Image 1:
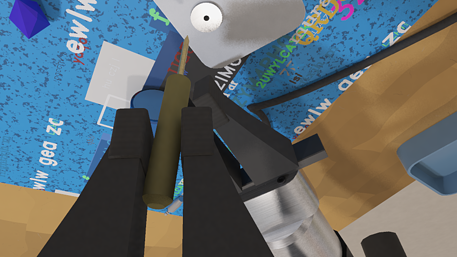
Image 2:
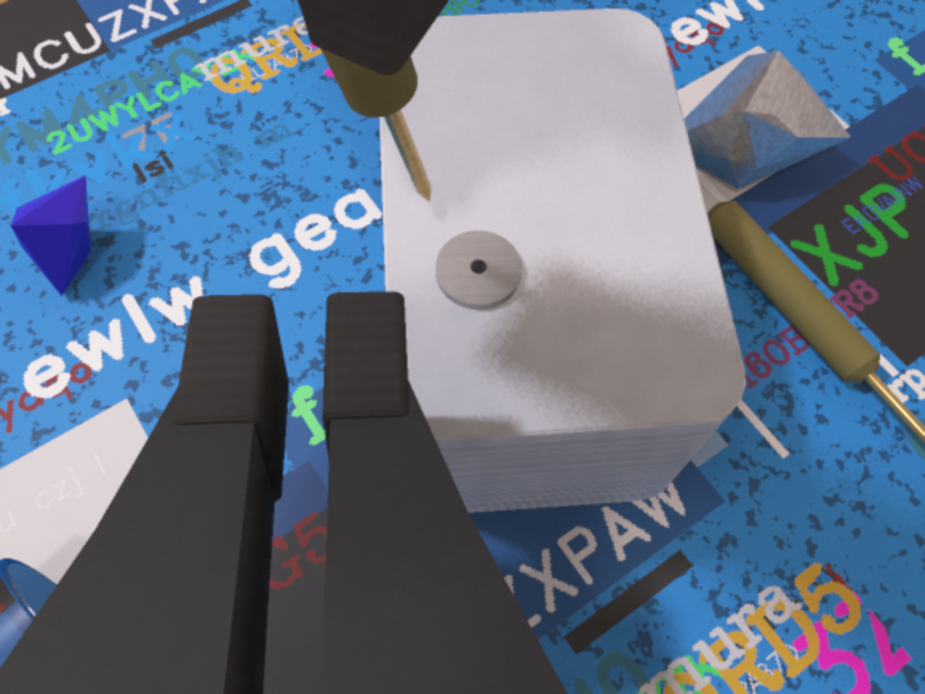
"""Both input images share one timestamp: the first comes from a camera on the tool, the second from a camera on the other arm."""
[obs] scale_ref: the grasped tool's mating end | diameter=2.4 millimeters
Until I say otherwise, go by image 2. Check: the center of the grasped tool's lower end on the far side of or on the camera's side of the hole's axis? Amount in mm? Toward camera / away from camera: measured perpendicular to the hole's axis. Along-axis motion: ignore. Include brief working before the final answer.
Image 2: leading end at [429, 200], hole at [478, 266]
Image 1: leading end at [187, 35], hole at [206, 18]
Let g be the gap along the axis, d the offset away from image 2's camera, and s the offset to the right in image 2
s ≈ -7.6 mm
In image 2 it looks 9.3 mm out along the axis: 0.52 g + 0.85 d + 0.05 s = 9.3
In image 1 it looks 6.3 mm out along the axis: 0.46 g - 0.8 d - 0.38 s = 6.3
Solving: g = 13.2 mm, d = 3.3 mm
So: far side, 3.3 mm
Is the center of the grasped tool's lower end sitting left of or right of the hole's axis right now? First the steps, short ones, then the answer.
Leading end at [429, 200], hole at [478, 266]
Gap along the axis ≈ 13.2 mm
Pushed straight in, it lands at [431, 249]
Its miss has a component of 47.2 px left
Scale that way ≈ 6.17 px/mm
Offset = 47.2 / 6.17 = 7.6 mm
So: left
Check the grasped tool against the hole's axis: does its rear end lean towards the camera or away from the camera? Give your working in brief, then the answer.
Leading end at [429, 200]
20 mm back along its center line: [394, 118]
If it were straight, that would be at [424, 105]
The difference has a component of 10.2 px towards the camera
At about 6.19 px/mm, that's 10.2 / 6.19 = 1.6 mm
Its rear end leans asin(1.6 / 20) = 5° that way, so its leading end points away from the camera
So: towards
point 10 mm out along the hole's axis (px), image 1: [207, 29]
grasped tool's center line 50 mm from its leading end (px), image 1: [168, 136]
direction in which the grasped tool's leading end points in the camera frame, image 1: [0.05, -0.83, 0.56]
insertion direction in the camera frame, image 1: [-0.08, -0.73, 0.68]
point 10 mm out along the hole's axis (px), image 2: [480, 231]
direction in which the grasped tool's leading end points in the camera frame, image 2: [0.18, 0.35, 0.92]
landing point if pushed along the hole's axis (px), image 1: [187, 19]
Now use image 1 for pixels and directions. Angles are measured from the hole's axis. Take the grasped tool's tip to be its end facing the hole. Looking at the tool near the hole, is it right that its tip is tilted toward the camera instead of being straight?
Yes
